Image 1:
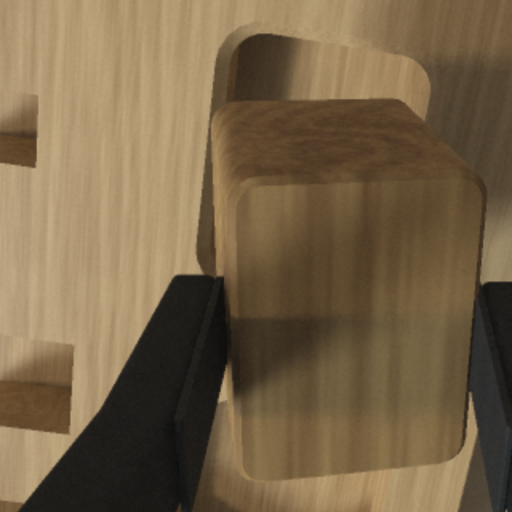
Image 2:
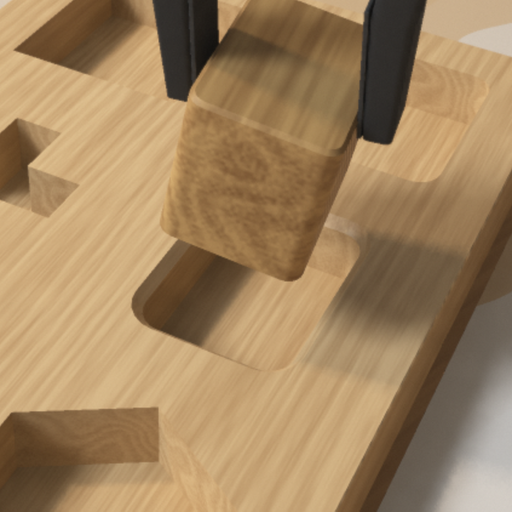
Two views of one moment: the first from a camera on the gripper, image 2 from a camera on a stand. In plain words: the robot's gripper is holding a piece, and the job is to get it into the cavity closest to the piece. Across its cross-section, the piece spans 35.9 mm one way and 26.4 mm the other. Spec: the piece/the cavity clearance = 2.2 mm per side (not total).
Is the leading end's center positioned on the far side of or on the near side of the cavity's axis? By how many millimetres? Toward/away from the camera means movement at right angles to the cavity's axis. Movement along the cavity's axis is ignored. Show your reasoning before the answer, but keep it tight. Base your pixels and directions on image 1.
Image 1: leading end at (313, 228), cavity at (316, 175)
Image 2: leading end at (257, 194), cavity at (255, 271)
Let g be the gap along the axis, d the offset away from image 1's camera, and s the offset to the right in image 1
s ≈ 0.3 mm
In image 1 it looks 7.2 mm out along the axis: 0.29 g + 0.96 d = 7.2
In image 2 it looks 13.7 mm out along the axis: 0.72 g - 0.64 d - 0.25 s = 13.7
Solving: g = 20.3 mm, d = 1.4 mm
So: 1.4 mm to the far side
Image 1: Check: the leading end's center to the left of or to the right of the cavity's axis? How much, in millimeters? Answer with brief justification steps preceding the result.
Leading end at (313, 228), cavity at (316, 175)
Gap along the axis ≈ 20.2 mm
Pushed straight in, it lands at (317, 183)
Its miss has a component of 1.8 px right
Scale that way ≈ 6.4 px/mm
Offset = 1.8 / 6.4 = 0.3 mm
So: 0.3 mm right
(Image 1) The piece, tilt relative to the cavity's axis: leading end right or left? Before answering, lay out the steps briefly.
Leading end at (313, 228)
30 mm back along its center line: (356, 332)
If it were straight, that would be at (303, 327)
The difference has a component of 53.5 px right
At about 9.47 px/mm, that's 53.5 / 9.47 = 5.6 mm
Its rear end leans asin(5.6 / 30) = 11° that way, so its leading end points left
So: Left
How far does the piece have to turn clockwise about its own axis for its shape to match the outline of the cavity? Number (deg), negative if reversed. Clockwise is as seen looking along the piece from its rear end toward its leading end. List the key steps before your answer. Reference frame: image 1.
Across its leading end, its midline runs from (220, 232) to (401, 224)
Matched to the cavity, that would run from (221, 220) to (400, 235)
So it's rolled about 8° counterclockwise
So: 8
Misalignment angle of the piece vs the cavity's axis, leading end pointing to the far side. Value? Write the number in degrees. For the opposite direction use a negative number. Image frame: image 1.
0
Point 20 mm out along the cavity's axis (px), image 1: (311, 218)
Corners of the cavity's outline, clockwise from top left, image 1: (232, 29), (437, 63), (390, 304), (205, 277)
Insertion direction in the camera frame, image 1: [-0.02, -0.37, 0.93]
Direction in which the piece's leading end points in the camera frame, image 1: [-0.21, -0.39, 0.90]
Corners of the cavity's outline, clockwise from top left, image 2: (231, 186), (369, 234), (283, 371), (131, 311)
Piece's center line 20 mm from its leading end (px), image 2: (281, 113)
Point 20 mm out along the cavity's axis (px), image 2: (259, 190)
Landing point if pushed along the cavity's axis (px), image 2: (253, 276)
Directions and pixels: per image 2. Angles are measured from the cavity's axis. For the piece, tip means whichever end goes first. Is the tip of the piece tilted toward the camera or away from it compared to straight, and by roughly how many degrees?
Away from the camera, 4°
